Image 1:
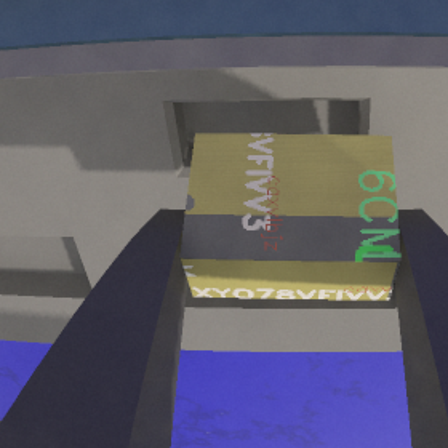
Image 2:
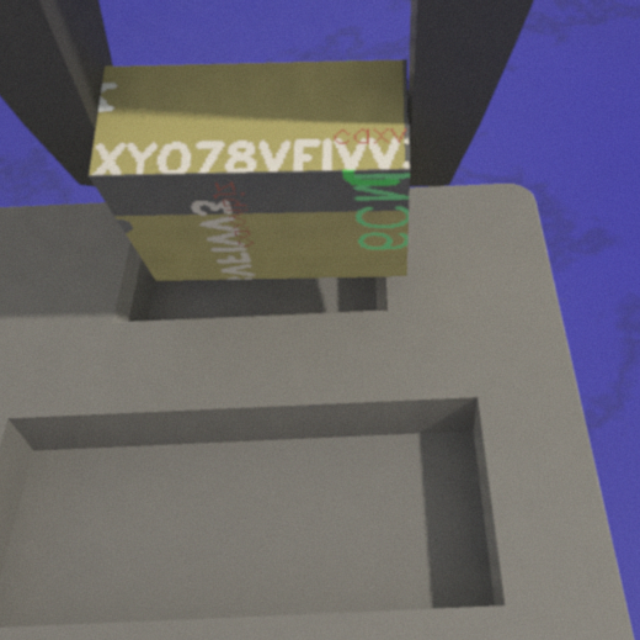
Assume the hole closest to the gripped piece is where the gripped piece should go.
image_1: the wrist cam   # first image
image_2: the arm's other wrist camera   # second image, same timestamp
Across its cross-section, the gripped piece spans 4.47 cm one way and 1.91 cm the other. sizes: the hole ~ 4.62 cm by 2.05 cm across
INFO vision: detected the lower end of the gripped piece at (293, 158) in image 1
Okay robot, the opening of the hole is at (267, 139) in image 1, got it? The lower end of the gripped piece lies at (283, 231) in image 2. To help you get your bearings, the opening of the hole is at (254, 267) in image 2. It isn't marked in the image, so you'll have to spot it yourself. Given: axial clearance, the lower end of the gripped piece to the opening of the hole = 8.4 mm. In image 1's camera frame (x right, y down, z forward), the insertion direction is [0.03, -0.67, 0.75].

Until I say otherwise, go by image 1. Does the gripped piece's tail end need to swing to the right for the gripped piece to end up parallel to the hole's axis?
no
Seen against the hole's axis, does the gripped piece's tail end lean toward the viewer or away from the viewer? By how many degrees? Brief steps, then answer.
If it were straight, the gripped piece would be seen about 38° from end-on
It's seen about 54° from end-on
Its tail end leans 54 - 38 = 16° away from the viewer, so its leading end points toward the viewer
So: away, 16 degrees
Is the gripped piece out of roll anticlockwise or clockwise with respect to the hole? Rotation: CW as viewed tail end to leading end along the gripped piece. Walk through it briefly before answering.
Across its leading end, its midline runs from (200, 157) to (386, 159)
Matched to the hole, that would run from (200, 159) to (387, 158)
So it's rolled about 2° clockwise
So: clockwise
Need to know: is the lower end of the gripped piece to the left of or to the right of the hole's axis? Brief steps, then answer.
Leading end at (293, 158), hole at (267, 139)
Gap along the axis ≈ 8.4 mm
Pushed straight in, it lands at (294, 137)
Its miss has a component of 26.3 px to the right
Scale that way ≈ 4.02 px/mm
Offset = 26.3 / 4.02 = 6.5 mm
So: right
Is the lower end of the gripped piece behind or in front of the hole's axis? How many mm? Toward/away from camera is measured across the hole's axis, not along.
in front, 1.3 mm
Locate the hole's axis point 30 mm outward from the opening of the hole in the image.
(259, 223)
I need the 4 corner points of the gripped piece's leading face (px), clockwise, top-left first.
(195, 132), (391, 135), (382, 182), (204, 179)
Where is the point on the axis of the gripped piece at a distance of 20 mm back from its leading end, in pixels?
(291, 231)
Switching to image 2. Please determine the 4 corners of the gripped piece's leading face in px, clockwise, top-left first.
(165, 189), (404, 184), (406, 276), (156, 281)
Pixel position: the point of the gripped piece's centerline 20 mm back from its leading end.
(265, 166)
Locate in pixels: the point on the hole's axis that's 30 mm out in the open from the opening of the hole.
(223, 137)
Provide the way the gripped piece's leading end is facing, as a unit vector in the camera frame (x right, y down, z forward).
[0.02, 0.34, 0.94]
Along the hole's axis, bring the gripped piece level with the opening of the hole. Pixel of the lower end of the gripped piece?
(288, 263)
